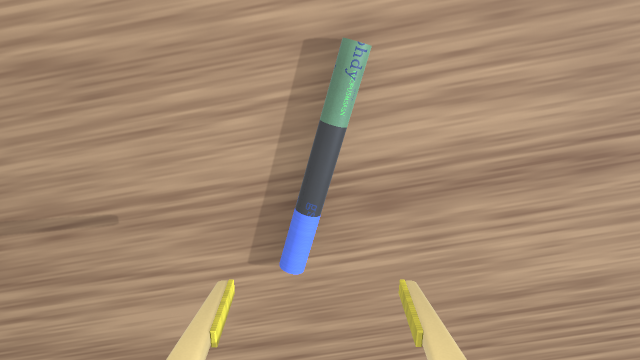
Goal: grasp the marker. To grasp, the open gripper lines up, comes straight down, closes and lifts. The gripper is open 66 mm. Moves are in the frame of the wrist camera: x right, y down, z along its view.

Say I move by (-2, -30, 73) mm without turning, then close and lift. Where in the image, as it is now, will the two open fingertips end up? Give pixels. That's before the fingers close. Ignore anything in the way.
(257, 202) and (370, 202)

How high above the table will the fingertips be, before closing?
14 mm

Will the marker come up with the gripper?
No.

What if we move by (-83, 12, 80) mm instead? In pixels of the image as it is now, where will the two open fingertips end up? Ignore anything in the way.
(123, 270) and (233, 270)

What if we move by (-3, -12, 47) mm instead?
(248, 238) and (376, 238)

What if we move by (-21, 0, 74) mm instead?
(225, 253) and (338, 253)

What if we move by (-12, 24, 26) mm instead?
(220, 322) and (363, 322)
